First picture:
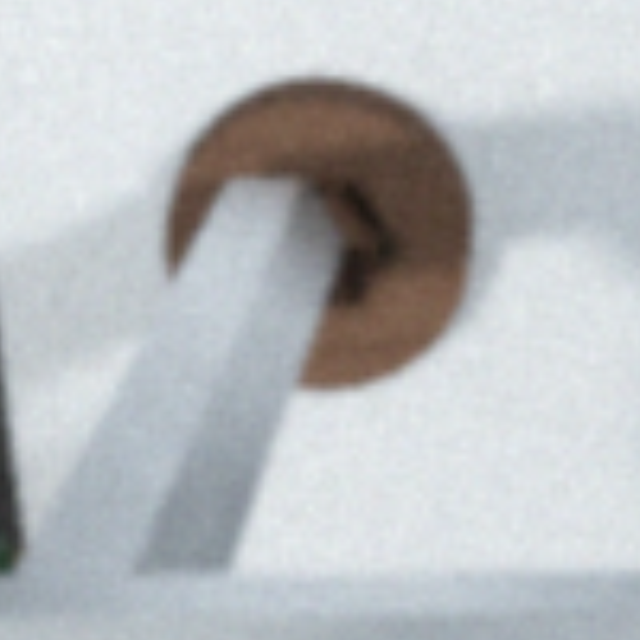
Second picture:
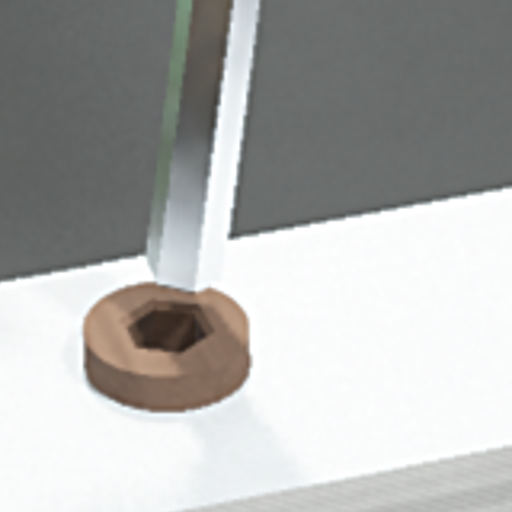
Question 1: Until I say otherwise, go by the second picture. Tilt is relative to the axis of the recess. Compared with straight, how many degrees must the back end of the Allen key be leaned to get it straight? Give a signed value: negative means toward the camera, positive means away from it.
-3°

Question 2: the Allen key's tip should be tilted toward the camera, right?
no

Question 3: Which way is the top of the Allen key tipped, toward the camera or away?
away

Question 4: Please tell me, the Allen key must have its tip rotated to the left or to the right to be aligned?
To the right.

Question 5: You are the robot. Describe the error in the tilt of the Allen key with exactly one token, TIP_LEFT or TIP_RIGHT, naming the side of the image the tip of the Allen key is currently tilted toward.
TIP_LEFT

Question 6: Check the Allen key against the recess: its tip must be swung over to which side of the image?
Right

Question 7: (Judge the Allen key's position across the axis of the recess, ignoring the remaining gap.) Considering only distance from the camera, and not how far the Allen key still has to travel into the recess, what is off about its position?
It is too far from the camera

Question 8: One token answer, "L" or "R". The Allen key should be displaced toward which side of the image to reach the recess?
L

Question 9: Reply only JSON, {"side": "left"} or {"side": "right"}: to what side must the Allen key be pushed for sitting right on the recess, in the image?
{"side": "left"}

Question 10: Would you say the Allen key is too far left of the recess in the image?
No
